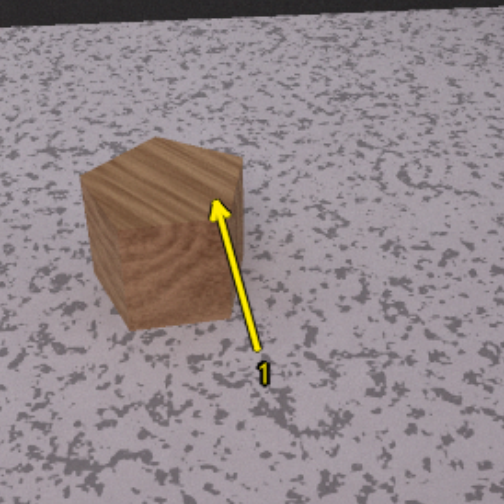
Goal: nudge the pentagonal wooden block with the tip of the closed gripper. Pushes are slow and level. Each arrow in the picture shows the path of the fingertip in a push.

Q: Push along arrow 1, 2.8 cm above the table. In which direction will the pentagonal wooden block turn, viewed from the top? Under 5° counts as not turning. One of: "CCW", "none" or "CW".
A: CCW
